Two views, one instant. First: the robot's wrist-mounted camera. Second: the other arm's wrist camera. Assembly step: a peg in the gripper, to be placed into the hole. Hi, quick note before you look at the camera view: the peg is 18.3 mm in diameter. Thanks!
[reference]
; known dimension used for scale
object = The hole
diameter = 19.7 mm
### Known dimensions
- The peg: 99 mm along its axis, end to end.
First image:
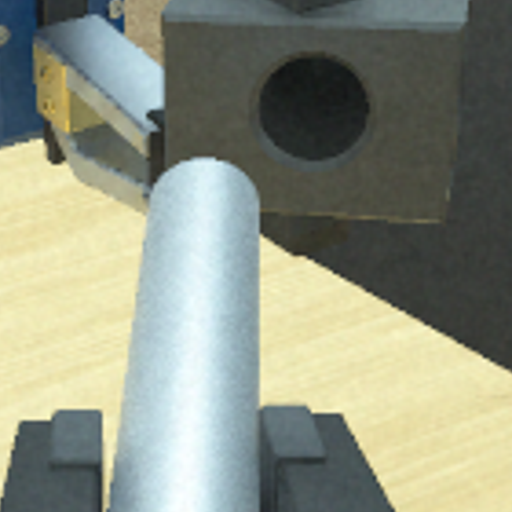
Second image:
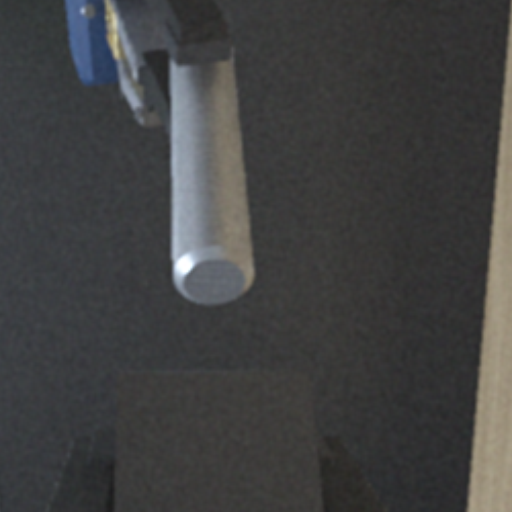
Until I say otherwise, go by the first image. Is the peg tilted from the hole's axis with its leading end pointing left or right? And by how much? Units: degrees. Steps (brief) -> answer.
Leading end at (204, 204)
50 mm back along its center line: (193, 370)
If it were straight, that would be at (133, 365)
The difference has a component of 57.3 px right
At about 7.27 px/mm, that's 57.3 / 7.27 = 7.9 mm
Its back end leans asin(7.9 / 50) = 9° that way, so its leading end points left
Final answer: left, 9°
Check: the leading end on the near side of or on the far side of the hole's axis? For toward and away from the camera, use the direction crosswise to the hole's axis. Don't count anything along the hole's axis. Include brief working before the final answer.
The first image: leading end at (204, 204), hole at (311, 113)
The second image: leading end at (214, 282), hole at (197, 428)
Let g be the gap along the axis, d the offset away from the first image's camera, and s the offset to the right in the first image
s ≈ -11.4 mm
In the first image it looks 19.2 mm out along the axis: 0.4 g + 0.91 d + 0.05 s = 19.2
In the second image it looks 33.1 mm out along the axis: 0.9 g + 0.12 d - 0.42 s = 33.1
Solving: g = 30.3 mm, d = 8.4 mm
Final answer: far side
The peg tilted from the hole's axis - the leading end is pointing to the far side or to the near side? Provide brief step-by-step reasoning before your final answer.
Leading end at (204, 204)
50 mm back along its center line: (193, 370)
If it were straight, that would be at (133, 365)
The difference has a component of 14.2 px to the near side
At about 5.97 px/mm, that's 14.2 / 5.97 = 2.4 mm
Its back end leans asin(2.4 / 50) = 3° that way, so its leading end points to the far side
Final answer: far side
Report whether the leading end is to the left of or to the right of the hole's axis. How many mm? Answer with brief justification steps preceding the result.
Leading end at (204, 204), hole at (311, 113)
Gap along the axis ≈ 30.4 mm
Pushed straight in, it lands at (236, 130)
Its miss has a component of 63.4 px left
Scale that way ≈ 5.58 px/mm
Offset = 63.4 / 5.58 = 11.4 mm
Final answer: left, 11.4 mm
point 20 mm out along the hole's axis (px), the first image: (295, 160)
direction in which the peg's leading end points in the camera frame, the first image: [0.10, -0.59, 0.80]
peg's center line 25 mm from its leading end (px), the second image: (210, 210)
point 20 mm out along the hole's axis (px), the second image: (195, 352)
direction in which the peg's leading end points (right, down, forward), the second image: [0.00, 0.80, -0.60]
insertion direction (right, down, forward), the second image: [0.01, 0.89, -0.46]
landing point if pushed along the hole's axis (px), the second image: (219, 400)
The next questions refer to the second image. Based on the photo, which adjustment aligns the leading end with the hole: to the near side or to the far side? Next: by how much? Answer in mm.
far side, 13.1 mm
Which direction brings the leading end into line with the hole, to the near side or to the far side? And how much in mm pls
far side, 13.1 mm
